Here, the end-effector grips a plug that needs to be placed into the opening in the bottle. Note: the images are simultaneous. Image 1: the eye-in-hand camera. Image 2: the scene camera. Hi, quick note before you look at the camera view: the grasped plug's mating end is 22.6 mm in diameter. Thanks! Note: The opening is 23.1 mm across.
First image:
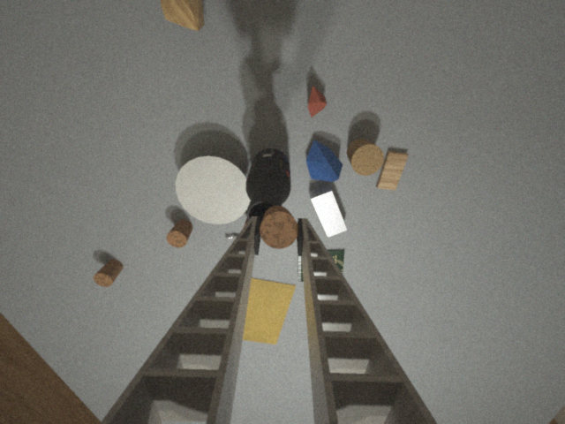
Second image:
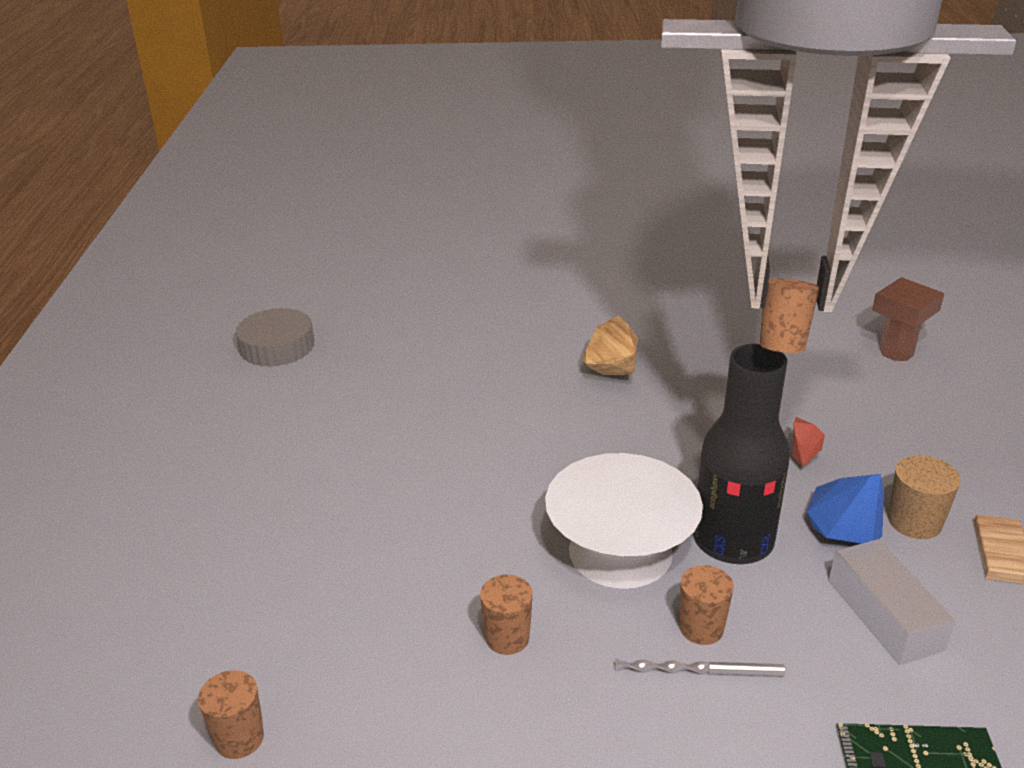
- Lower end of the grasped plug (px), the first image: (277, 219)
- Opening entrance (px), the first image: (264, 216)
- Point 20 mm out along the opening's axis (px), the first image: (262, 231)
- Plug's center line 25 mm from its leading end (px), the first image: (278, 228)
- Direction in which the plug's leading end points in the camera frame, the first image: [-0.06, -0.21, 0.98]
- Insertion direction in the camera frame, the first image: [0.01, -0.49, 0.87]
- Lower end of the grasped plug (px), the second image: (782, 346)
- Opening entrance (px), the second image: (758, 358)
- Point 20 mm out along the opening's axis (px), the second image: (764, 321)
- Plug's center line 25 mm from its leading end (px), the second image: (790, 293)
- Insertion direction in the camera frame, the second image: [0.02, 0.83, 0.56]
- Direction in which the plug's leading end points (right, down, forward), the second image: [-0.07, 0.95, 0.30]
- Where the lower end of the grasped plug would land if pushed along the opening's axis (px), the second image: (780, 358)
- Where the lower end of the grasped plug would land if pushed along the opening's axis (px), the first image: (277, 215)
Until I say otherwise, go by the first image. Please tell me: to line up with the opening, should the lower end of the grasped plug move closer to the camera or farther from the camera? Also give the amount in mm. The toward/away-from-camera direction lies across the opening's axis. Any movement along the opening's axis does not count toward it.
Farther, 2.1 mm
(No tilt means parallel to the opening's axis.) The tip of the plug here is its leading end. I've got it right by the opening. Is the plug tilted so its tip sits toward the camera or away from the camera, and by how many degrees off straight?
Tip away from the camera, 18°
